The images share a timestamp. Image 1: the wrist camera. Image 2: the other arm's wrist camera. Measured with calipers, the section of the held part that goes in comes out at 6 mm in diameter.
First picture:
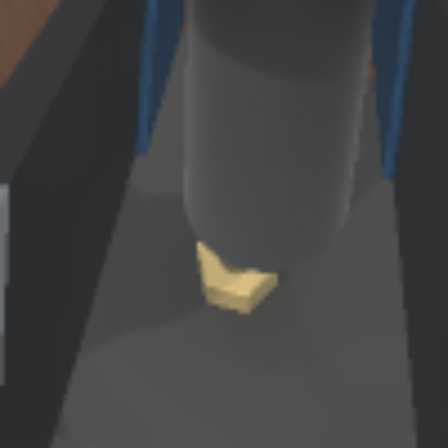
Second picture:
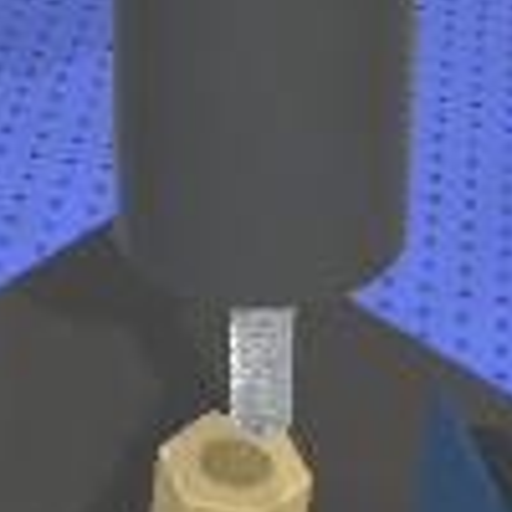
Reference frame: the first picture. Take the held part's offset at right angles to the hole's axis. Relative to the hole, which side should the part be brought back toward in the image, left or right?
Left
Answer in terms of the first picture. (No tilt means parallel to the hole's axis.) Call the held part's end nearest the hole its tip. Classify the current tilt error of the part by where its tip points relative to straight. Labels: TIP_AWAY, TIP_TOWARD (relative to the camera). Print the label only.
TIP_TOWARD
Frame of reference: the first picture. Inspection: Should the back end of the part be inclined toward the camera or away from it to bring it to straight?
The back end should be inclined 8° toward the camera.
